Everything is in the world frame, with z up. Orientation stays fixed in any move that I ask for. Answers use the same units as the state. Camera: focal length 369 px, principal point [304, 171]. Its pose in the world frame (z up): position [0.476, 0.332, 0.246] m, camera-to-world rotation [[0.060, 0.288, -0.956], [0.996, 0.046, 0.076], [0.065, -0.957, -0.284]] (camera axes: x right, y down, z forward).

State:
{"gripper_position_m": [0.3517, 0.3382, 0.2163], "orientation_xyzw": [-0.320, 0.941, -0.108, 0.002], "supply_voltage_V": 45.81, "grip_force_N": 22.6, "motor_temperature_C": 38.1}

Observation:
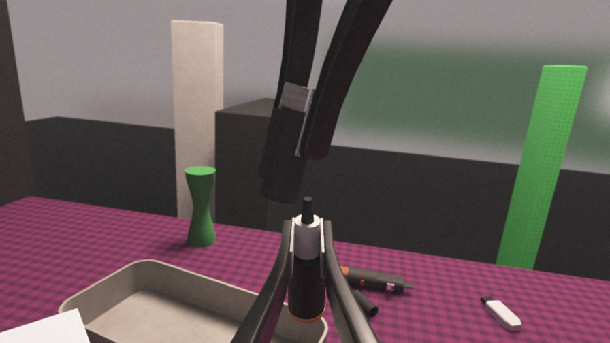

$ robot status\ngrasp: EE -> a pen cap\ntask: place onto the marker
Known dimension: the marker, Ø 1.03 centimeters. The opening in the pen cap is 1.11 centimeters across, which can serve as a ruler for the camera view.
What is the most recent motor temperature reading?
38.1 C
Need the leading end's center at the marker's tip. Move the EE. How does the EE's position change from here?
[-0.0028, 0.0108, -0.0012]
